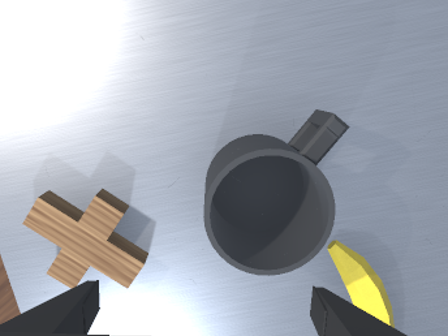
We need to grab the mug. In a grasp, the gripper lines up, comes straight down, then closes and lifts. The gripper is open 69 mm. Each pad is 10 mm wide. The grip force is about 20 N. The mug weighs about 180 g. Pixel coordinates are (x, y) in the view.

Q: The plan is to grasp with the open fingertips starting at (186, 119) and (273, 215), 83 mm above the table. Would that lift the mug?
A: No.
